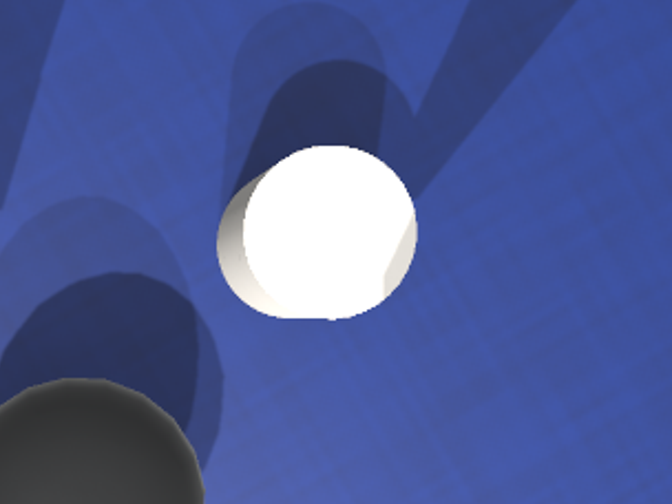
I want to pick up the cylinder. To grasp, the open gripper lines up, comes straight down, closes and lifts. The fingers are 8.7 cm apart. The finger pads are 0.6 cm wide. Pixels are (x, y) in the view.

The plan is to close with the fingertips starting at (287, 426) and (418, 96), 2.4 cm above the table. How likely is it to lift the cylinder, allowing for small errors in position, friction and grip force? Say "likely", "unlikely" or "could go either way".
could go either way
